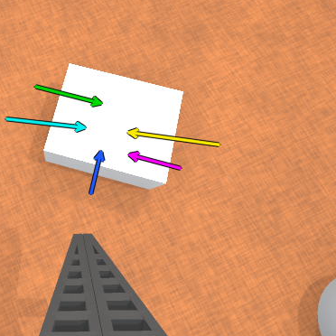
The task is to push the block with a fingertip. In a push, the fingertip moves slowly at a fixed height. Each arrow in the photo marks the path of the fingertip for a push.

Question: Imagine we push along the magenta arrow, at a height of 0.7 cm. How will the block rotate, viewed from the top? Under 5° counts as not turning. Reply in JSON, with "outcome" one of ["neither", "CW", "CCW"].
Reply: {"outcome": "CW"}
